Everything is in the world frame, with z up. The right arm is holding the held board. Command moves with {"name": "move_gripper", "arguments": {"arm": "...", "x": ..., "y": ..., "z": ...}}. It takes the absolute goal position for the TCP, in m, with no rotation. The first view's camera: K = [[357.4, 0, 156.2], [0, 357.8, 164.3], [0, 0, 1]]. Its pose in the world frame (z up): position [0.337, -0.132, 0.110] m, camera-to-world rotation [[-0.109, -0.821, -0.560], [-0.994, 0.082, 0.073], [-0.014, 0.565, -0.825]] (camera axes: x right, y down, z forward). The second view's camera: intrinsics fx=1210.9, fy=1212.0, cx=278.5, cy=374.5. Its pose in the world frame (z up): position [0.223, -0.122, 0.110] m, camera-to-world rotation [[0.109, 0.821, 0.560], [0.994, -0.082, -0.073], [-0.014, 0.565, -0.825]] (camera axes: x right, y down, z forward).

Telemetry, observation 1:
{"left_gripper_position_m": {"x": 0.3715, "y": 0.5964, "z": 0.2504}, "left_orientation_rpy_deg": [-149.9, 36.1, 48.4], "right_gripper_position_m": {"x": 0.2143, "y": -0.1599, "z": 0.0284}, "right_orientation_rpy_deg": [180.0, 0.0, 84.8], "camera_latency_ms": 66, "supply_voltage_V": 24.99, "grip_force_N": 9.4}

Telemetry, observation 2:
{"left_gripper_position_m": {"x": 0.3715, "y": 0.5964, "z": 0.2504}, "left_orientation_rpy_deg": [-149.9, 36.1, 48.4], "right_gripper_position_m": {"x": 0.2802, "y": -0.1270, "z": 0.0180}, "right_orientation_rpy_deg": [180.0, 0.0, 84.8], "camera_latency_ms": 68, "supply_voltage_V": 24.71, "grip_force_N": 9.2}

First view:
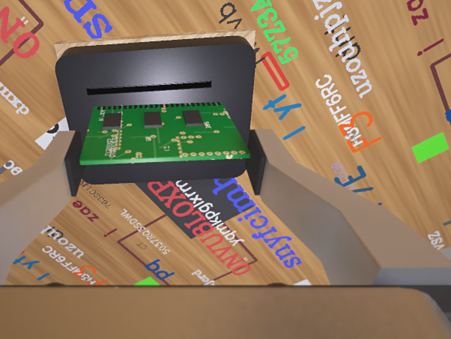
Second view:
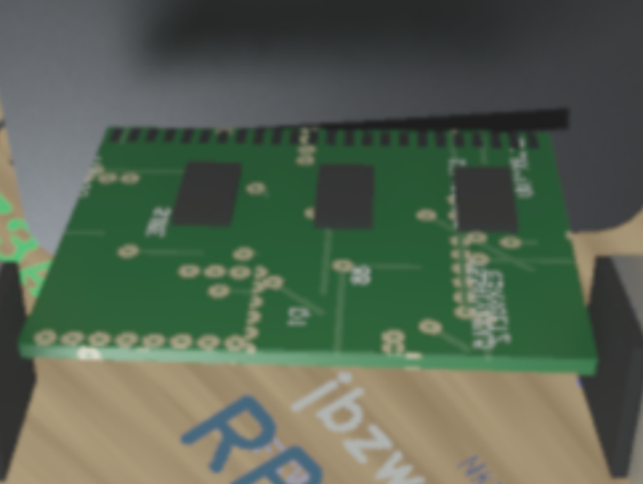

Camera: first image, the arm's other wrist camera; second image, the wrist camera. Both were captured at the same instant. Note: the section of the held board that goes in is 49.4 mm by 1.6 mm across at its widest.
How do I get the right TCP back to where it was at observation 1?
{"name": "move_gripper", "arguments": {"arm": "right", "x": 0.2143, "y": -0.1599, "z": 0.0284}}

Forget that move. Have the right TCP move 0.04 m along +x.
{"name": "move_gripper", "arguments": {"arm": "right", "x": 0.3202, "y": -0.1270, "z": 0.0180}}

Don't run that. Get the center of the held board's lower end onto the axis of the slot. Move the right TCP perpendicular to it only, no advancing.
{"name": "move_gripper", "arguments": {"arm": "right", "x": 0.2841, "y": -0.1234, "z": 0.0180}}

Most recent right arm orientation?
[180.0, 0.0, 84.8]
